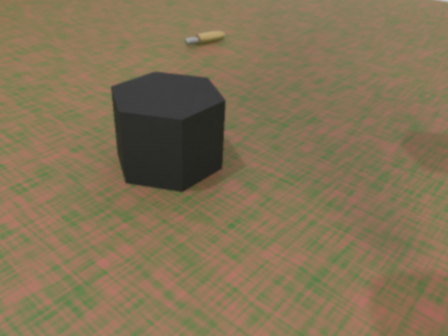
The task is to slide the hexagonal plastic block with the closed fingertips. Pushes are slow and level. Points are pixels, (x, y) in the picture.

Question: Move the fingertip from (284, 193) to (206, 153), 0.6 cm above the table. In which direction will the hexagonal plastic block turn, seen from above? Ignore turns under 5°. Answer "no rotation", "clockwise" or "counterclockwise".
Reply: counterclockwise

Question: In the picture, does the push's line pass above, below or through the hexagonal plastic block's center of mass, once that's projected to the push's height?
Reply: Above it

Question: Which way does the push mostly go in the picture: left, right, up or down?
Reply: left
